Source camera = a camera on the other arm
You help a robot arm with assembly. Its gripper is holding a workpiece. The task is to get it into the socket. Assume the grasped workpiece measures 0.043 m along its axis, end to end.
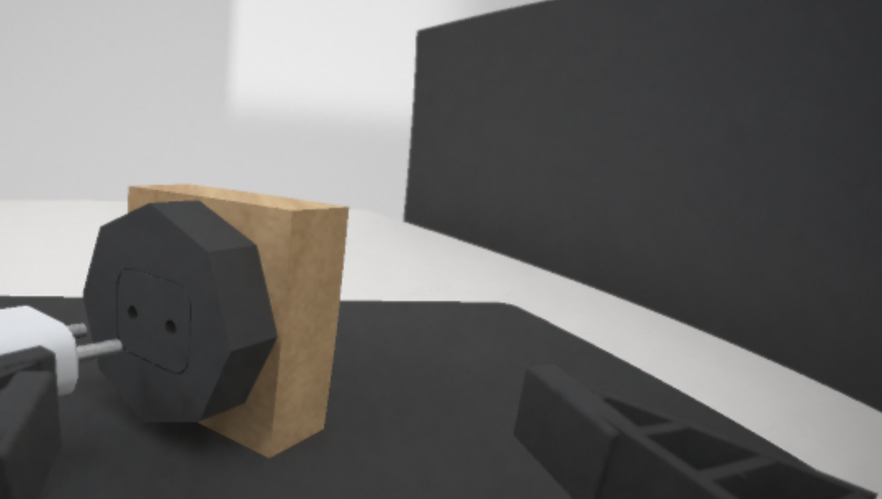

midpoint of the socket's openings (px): (150, 320)
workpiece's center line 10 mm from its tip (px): (72, 343)
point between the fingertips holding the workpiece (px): (10, 355)
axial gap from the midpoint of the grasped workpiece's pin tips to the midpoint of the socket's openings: 19 mm
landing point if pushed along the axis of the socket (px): (150, 326)
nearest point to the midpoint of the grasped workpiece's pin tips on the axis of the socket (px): (100, 331)

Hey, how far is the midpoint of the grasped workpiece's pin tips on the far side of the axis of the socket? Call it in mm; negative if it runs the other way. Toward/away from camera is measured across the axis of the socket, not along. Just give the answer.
1

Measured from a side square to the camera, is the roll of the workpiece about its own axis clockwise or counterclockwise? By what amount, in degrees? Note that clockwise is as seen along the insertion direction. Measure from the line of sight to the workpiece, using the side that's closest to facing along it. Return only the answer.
20.6° clockwise

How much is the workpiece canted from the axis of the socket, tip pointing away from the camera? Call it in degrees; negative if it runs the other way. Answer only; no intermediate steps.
-1.4
